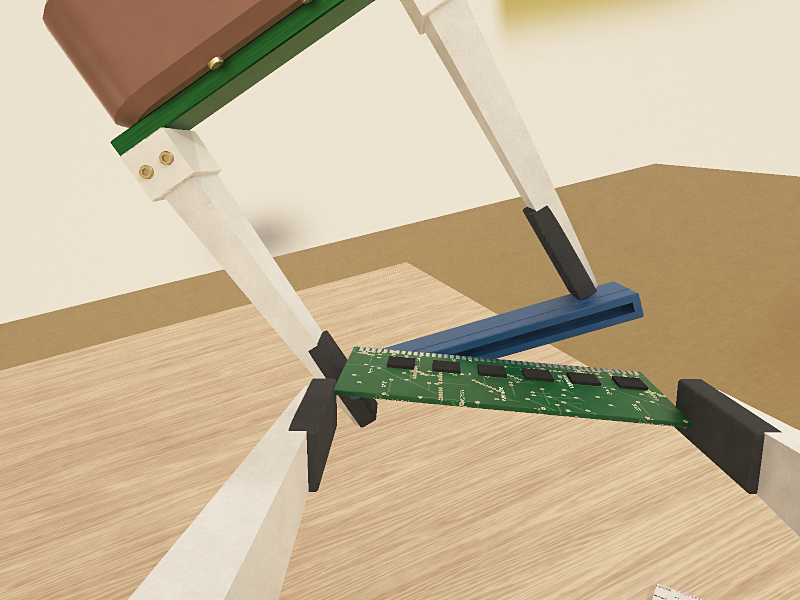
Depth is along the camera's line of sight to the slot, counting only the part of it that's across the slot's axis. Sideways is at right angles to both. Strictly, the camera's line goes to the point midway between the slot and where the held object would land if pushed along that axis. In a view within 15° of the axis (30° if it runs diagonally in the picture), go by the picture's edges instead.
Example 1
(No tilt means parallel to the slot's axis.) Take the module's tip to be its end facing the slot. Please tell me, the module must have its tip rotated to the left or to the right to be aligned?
To the left.

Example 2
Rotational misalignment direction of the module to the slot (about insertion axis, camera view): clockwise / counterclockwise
clockwise

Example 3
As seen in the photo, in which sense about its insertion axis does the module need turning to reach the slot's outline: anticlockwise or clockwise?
anticlockwise

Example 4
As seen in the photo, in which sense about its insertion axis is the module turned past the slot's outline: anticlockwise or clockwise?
clockwise

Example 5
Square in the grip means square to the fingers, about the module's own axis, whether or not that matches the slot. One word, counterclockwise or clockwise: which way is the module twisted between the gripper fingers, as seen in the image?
clockwise

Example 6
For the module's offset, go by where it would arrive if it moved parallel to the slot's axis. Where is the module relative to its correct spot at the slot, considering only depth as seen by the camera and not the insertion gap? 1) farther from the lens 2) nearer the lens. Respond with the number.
1

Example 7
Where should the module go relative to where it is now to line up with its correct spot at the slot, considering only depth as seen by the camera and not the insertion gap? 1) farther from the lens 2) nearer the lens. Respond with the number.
2

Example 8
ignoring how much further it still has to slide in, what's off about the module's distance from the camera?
it's too far
